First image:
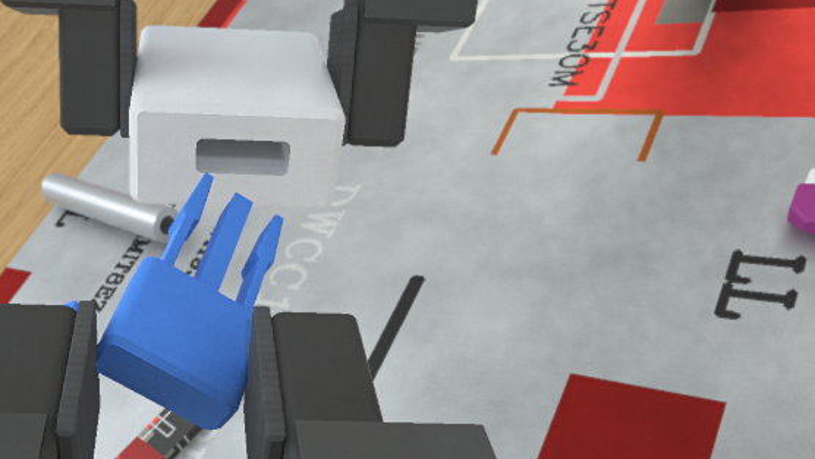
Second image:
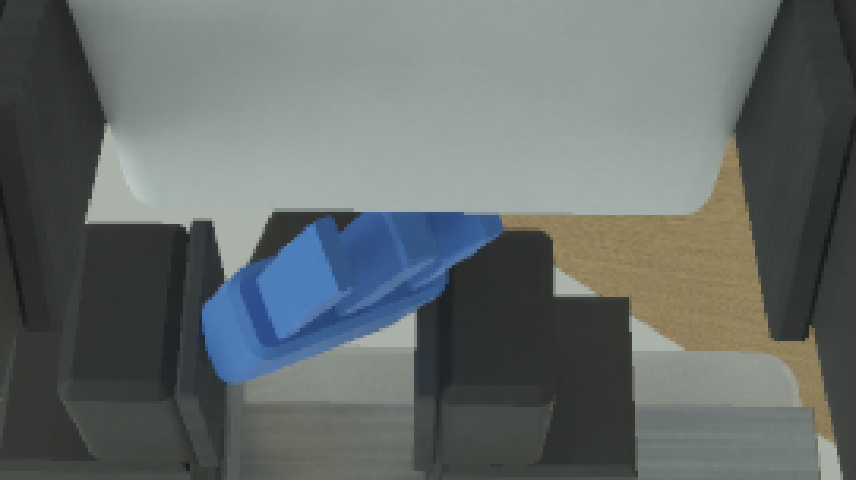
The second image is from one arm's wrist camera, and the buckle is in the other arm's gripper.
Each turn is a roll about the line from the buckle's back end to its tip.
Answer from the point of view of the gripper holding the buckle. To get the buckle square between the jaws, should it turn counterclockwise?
yes

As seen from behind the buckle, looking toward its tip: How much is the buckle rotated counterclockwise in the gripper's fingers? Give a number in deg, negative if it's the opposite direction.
-23.5

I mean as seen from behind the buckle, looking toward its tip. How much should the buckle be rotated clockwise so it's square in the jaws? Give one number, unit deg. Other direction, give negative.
-23.5
